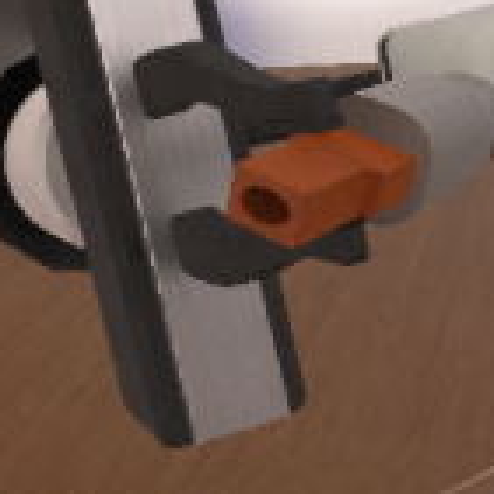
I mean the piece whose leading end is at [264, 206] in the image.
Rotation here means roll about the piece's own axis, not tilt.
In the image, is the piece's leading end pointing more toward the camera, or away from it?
Toward
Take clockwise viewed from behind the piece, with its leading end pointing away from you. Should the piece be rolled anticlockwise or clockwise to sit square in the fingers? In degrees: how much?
30 deg clockwise
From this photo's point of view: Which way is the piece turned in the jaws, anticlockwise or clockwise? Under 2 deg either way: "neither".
Clockwise
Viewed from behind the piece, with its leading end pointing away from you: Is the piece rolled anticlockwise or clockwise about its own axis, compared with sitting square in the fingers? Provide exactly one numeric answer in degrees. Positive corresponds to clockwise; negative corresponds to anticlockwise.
-30
